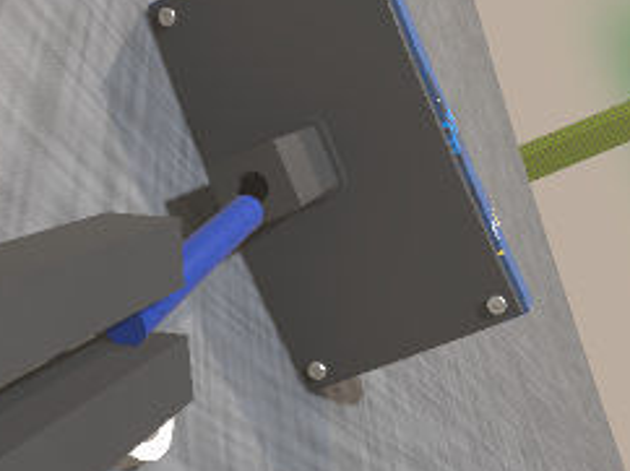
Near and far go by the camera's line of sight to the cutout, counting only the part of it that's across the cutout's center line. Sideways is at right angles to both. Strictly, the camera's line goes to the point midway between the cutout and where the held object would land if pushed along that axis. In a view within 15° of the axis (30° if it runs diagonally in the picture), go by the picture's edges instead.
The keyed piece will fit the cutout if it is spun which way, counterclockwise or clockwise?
counterclockwise

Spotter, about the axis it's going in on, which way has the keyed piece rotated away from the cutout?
Clockwise

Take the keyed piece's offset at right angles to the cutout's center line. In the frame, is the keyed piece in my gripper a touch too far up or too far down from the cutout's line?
down

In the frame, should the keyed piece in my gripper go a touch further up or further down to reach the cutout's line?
up

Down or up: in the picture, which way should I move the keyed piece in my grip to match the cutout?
up

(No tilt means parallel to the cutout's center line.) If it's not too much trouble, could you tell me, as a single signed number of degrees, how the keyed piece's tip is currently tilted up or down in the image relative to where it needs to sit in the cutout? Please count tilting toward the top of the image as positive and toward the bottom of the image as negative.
+5°
